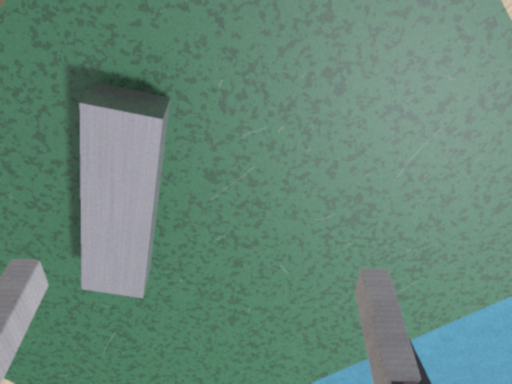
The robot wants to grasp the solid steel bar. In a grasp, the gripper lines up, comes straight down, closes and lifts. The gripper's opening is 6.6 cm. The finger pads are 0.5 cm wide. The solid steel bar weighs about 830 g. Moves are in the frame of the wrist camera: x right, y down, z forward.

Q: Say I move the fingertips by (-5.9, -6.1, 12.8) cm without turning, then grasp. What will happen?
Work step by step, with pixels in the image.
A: Open fingertips: (43, 101) and (178, 105)
Their height above the table: 0.5 cm
Way in: clear.
The fingers overlap it by 1.8 cm from their tips.
Width at the pads: 3.7 cm
Once gripped, the pads press on it head-on.
Weight: about 830 g
Center of mass: (121, 203), 6.0 cm horizontally from the middle of where it's gripped
That's more twist than the pads can resist.
Answer: It swings in the fingers, since they grip too far from its center of mass.

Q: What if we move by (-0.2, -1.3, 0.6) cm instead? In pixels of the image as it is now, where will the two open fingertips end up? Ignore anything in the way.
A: (48, 208) and (341, 216)

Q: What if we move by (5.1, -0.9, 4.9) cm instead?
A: (275, 217) and (482, 223)
